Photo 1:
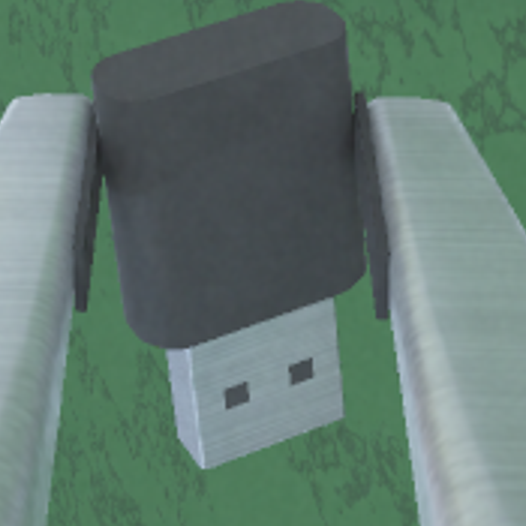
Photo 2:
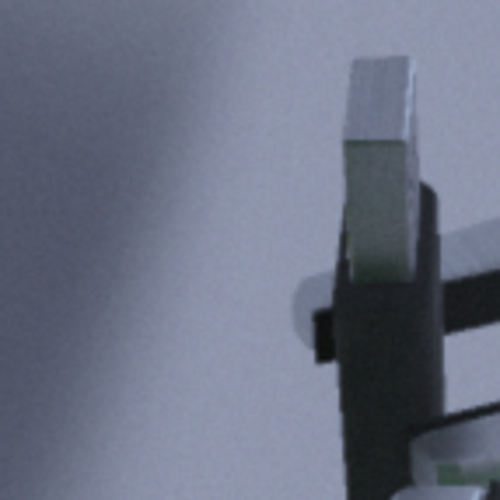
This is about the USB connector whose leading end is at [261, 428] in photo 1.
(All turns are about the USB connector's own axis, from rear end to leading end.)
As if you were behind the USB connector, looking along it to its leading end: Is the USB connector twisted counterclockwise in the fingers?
Yes
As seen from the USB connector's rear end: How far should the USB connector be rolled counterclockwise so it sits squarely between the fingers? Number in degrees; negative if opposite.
-27
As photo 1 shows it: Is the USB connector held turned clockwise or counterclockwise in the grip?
Counterclockwise
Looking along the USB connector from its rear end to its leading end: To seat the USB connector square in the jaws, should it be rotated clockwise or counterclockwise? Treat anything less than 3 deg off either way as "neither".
Clockwise
